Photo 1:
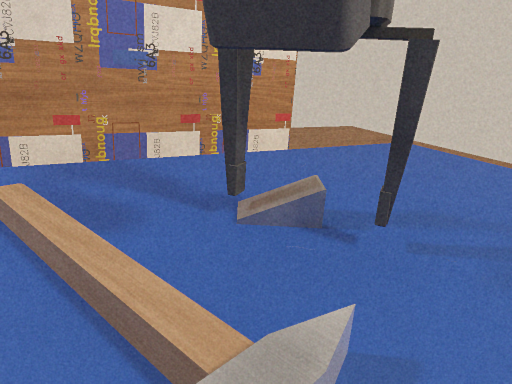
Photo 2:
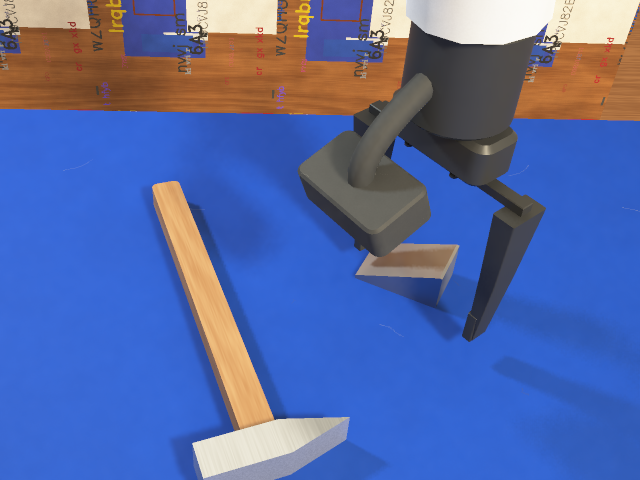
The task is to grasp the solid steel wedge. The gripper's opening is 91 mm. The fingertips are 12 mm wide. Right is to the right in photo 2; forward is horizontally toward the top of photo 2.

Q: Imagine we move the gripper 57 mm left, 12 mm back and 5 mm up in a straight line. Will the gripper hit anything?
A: No.
